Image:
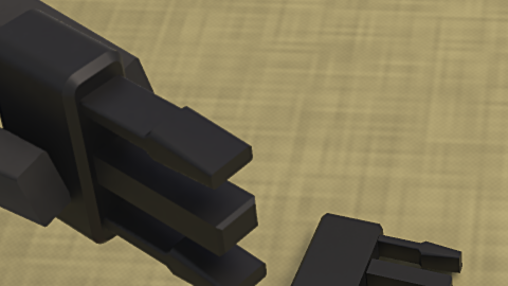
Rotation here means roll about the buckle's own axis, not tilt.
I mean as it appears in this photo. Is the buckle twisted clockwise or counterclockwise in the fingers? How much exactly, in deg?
13 degrees clockwise

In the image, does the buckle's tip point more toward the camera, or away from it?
Toward

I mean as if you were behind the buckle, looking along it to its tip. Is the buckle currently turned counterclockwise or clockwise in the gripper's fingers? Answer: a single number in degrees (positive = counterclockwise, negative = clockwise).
13
